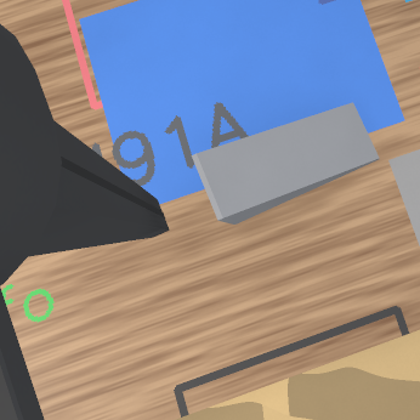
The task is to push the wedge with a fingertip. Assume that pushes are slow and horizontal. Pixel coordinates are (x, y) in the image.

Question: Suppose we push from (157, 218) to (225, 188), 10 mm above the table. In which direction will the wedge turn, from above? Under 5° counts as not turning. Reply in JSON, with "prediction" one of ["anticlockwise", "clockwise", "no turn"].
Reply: {"prediction": "no turn"}
